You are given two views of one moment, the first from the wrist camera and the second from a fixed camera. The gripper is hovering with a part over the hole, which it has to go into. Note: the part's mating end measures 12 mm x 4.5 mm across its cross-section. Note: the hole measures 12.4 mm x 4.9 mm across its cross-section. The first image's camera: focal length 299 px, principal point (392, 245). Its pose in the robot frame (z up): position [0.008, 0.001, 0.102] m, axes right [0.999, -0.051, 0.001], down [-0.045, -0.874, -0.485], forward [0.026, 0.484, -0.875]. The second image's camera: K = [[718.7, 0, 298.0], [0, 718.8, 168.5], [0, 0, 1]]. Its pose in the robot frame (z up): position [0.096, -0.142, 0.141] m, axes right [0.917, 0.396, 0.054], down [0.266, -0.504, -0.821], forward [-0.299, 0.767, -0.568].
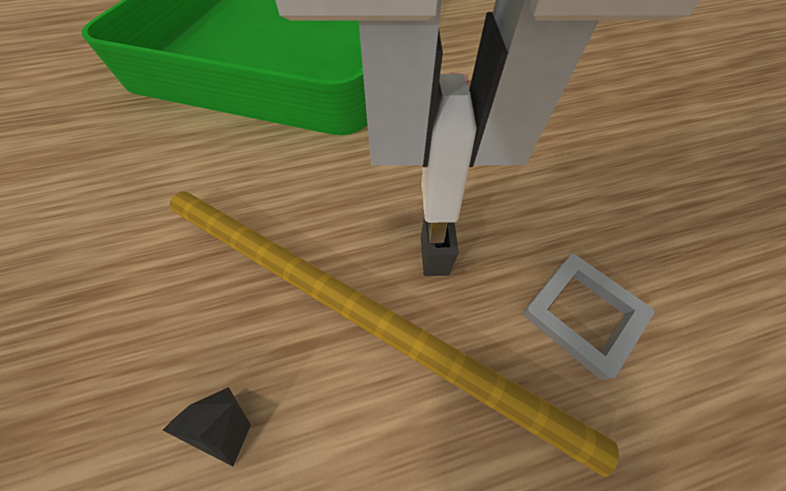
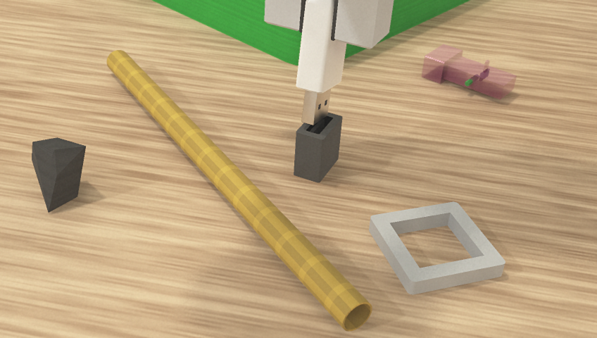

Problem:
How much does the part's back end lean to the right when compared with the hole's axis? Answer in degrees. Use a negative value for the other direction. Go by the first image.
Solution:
-4

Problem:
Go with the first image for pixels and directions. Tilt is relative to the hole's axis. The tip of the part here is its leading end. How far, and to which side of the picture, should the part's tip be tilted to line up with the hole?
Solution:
4° to the left

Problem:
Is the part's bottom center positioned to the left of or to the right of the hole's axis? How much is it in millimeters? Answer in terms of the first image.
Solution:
left, 2 mm

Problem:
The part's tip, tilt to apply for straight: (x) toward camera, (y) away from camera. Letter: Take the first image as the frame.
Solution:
y

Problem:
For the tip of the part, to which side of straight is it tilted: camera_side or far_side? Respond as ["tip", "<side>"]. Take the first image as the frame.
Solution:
["tip", "camera_side"]

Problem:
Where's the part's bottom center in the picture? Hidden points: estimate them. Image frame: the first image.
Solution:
(435, 229)

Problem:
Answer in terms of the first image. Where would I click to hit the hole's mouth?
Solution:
(441, 231)

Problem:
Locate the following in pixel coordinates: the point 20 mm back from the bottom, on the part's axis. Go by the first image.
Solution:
(441, 180)

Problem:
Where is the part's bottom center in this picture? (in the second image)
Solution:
(314, 119)

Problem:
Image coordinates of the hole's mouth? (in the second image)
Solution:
(319, 124)

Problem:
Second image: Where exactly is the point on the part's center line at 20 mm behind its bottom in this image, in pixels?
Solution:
(321, 61)

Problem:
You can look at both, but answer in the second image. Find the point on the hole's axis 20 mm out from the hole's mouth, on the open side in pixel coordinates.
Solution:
(324, 70)

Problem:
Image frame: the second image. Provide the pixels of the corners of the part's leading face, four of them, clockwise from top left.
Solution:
(300, 122), (315, 112), (327, 116), (313, 125)

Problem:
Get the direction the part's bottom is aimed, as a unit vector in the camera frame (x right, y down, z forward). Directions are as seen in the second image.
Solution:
[-0.11, 0.91, 0.41]

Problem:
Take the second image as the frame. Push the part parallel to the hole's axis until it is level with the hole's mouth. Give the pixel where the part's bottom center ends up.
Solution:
(314, 122)

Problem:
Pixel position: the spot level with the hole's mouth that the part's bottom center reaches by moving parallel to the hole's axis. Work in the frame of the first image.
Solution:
(434, 231)

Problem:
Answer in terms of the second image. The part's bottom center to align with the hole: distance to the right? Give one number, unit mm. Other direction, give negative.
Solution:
2

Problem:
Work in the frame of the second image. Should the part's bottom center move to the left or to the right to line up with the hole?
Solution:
right
